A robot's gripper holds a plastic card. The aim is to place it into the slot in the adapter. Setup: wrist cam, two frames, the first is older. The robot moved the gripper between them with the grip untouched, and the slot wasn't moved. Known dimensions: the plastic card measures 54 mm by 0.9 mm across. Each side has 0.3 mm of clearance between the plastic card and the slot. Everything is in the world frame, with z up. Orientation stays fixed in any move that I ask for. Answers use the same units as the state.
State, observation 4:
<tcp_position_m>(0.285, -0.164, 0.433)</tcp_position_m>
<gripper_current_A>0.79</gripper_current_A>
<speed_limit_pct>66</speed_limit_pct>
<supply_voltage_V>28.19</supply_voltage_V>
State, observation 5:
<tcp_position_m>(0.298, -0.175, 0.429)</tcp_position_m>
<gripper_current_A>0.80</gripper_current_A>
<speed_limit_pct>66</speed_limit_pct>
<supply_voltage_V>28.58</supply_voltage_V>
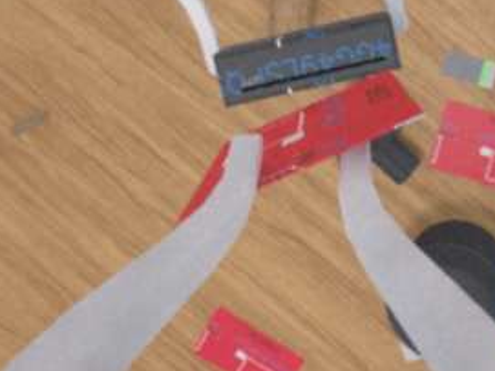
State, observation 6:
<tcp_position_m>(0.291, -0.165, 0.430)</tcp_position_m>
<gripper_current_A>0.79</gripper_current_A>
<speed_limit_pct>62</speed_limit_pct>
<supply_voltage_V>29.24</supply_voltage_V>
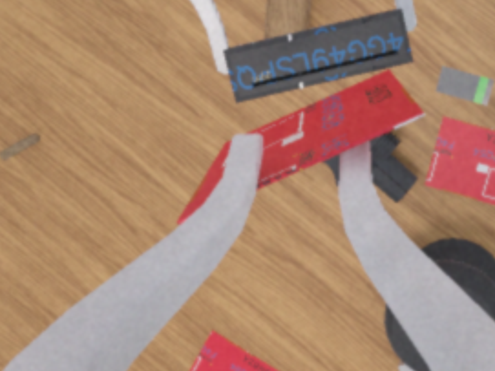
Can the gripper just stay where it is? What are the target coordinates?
(0.291, -0.165, 0.430)
